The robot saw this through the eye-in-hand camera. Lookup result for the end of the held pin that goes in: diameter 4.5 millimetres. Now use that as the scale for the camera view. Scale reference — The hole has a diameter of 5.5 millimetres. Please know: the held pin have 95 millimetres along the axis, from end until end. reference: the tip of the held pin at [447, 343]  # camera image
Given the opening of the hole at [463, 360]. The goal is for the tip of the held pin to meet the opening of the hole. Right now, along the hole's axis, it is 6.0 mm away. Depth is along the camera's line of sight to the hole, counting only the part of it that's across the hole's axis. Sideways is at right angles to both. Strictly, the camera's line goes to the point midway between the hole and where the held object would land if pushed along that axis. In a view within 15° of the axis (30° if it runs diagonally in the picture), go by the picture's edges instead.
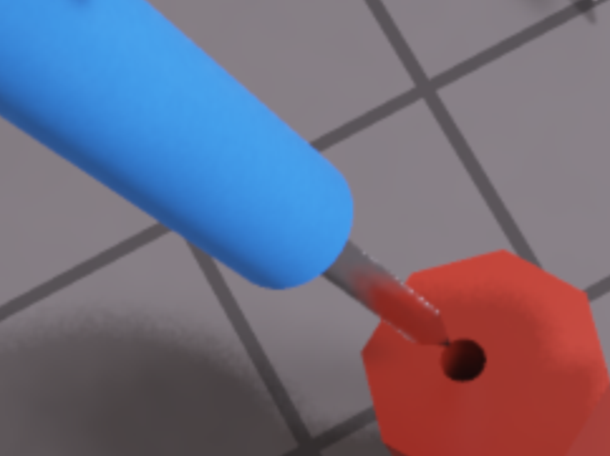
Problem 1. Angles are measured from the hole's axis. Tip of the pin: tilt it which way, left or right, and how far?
14° to the left
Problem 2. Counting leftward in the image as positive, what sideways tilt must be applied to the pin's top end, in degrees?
-14°
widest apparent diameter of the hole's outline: 46 px
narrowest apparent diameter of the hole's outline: 43 px
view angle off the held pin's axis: 30°
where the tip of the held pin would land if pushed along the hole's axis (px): [455, 360]
